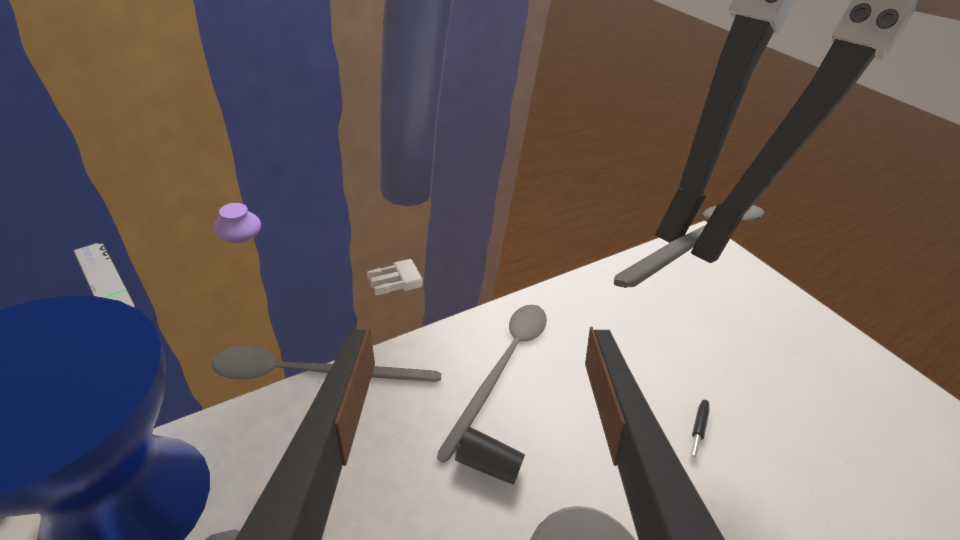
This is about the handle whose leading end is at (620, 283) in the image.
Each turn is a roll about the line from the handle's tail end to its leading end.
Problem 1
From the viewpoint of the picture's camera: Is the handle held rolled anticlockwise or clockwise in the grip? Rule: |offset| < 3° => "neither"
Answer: anticlockwise
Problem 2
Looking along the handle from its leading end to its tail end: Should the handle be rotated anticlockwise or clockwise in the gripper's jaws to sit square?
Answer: clockwise
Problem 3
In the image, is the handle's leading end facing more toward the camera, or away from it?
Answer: toward
